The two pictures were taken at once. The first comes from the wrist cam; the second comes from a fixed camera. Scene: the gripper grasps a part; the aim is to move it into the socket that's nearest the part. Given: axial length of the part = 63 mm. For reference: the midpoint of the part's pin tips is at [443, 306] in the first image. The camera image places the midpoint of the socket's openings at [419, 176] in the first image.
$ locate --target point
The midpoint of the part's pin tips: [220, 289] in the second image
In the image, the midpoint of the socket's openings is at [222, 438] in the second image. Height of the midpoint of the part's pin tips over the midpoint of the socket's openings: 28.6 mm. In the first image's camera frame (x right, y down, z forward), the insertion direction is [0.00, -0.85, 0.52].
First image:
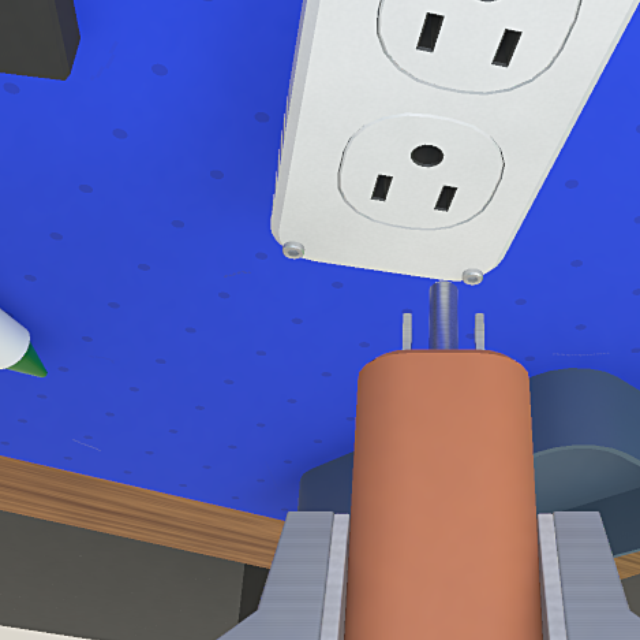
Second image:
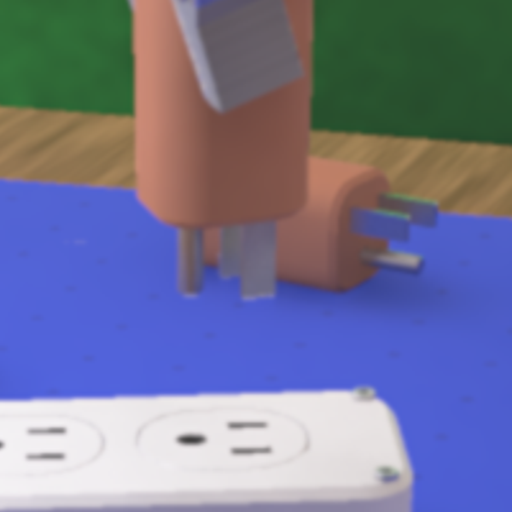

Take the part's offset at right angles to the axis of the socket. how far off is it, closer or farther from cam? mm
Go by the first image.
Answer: farther, 0.8 mm

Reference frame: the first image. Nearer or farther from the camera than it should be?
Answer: farther

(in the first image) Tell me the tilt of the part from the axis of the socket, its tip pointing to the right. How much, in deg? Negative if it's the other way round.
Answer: 0

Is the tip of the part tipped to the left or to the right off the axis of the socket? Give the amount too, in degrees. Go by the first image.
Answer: 0°

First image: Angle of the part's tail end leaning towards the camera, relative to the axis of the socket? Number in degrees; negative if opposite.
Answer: 0

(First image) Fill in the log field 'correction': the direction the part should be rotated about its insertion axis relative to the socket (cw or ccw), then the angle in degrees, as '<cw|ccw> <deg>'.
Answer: cw 14

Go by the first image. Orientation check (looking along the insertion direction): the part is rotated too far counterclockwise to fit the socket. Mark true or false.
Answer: True
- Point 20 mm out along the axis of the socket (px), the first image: [418, 262]
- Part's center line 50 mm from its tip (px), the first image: [443, 592]
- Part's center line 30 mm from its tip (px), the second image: [221, 132]
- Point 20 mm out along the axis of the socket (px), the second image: [223, 340]
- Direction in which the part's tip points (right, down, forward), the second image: [0.07, 0.88, 0.47]
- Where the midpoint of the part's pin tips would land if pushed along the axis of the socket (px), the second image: [219, 429]
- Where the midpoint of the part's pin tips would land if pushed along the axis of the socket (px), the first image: [443, 179]

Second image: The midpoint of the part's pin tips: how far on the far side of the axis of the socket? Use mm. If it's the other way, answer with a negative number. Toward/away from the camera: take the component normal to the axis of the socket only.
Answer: 4.5

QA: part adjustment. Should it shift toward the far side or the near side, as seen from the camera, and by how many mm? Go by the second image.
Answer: Near side, 4.5 mm
